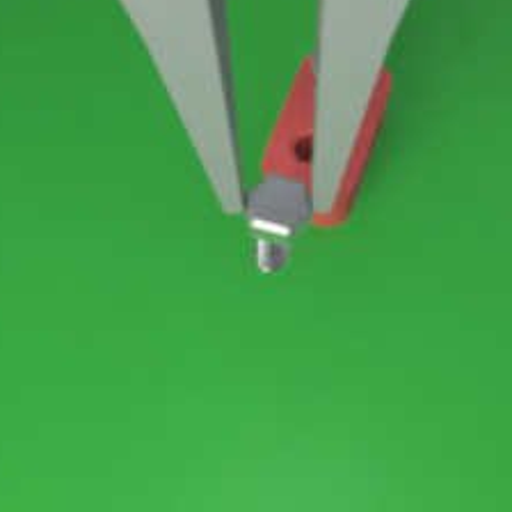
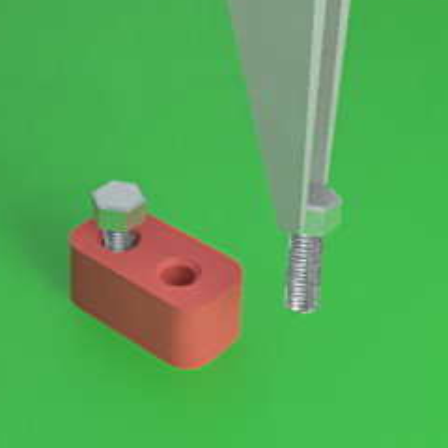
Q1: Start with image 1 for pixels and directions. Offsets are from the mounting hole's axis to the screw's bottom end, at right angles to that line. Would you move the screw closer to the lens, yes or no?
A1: No
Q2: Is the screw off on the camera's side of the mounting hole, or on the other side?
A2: the camera's side
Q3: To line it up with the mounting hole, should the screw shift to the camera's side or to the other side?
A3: the other side
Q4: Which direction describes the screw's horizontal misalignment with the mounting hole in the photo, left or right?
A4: Left
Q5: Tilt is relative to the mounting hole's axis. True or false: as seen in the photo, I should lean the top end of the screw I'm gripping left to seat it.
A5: True
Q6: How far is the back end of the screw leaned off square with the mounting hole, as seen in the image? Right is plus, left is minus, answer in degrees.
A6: 5°
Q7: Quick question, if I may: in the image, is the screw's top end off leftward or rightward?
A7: It is off 5° rightward.
